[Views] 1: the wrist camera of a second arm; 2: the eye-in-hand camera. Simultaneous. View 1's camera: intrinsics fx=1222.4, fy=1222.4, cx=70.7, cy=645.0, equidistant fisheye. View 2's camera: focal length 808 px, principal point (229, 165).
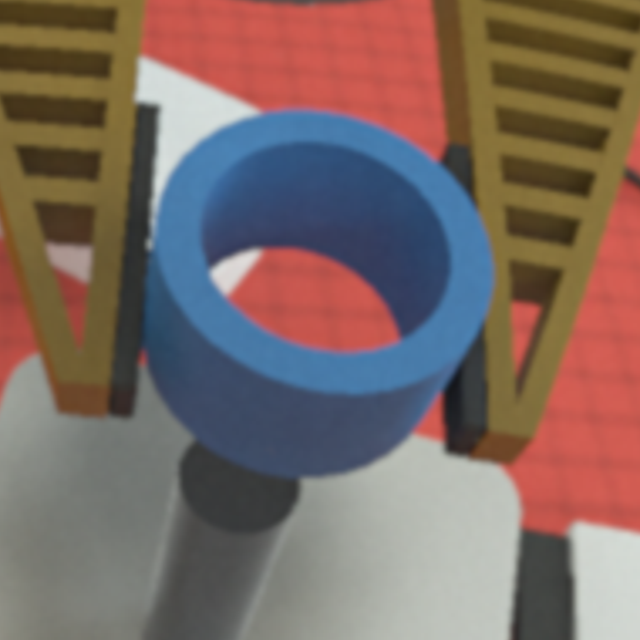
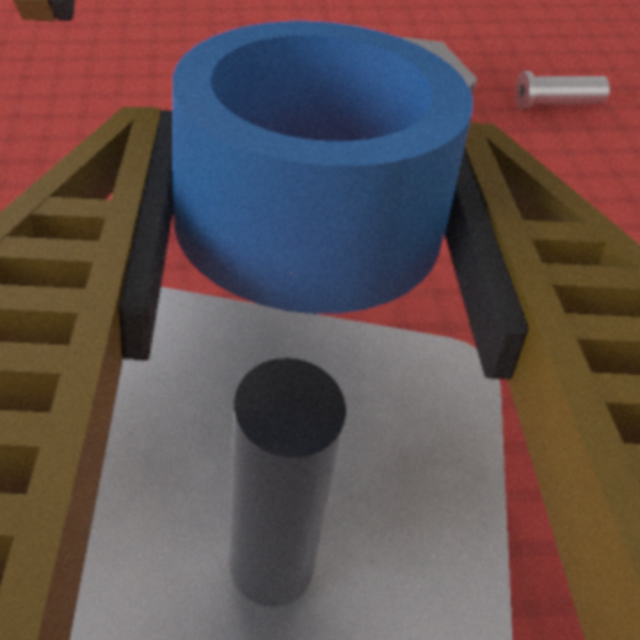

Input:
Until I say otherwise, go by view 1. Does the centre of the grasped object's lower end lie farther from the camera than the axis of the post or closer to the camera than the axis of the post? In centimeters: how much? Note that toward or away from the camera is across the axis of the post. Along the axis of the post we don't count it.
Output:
0.30 cm closer

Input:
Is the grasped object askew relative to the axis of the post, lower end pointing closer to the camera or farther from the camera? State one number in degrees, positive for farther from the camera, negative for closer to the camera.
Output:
7.6
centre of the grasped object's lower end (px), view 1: (292, 341)
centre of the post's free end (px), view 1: (239, 479)
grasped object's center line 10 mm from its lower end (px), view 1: (312, 284)
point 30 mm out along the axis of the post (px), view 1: (288, 316)
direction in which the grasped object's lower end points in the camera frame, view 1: [-0.01, 0.27, 0.96]
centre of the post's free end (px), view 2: (289, 405)
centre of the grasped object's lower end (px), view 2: (305, 221)
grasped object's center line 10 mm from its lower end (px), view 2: (314, 142)
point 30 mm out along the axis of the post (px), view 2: (308, 245)
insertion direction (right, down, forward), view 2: [-0.02, 0.74, 0.67]
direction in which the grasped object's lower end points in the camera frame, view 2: [-0.03, 0.83, 0.56]
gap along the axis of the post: 3.03 cm
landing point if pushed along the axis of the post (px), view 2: (287, 383)
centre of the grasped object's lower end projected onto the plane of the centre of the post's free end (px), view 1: (241, 503)
